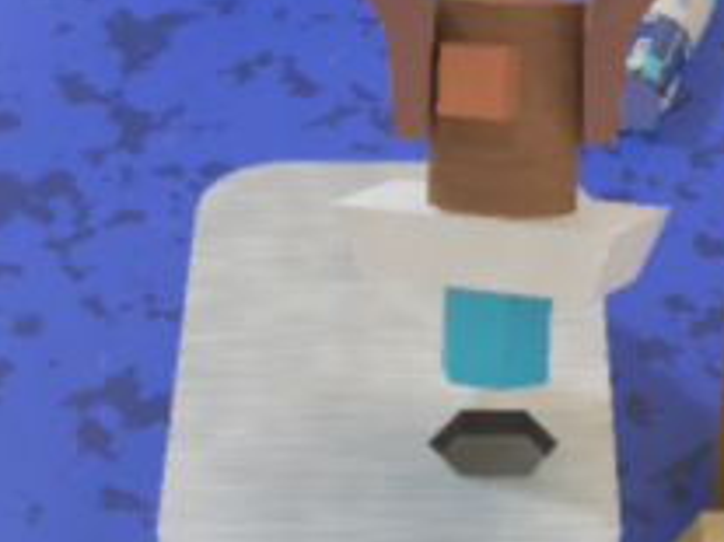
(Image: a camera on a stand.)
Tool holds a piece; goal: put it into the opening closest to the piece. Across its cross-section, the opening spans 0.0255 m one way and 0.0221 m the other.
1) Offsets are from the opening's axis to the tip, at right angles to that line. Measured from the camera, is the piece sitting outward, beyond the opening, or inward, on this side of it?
Outward

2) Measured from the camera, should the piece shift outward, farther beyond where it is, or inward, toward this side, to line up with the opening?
Inward

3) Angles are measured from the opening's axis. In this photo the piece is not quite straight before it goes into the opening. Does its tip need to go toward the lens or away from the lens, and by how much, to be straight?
Away from the lens, 22°

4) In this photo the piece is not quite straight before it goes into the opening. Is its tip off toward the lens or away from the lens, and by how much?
Toward the lens, 22°

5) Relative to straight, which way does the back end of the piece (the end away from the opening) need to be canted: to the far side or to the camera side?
Camera side
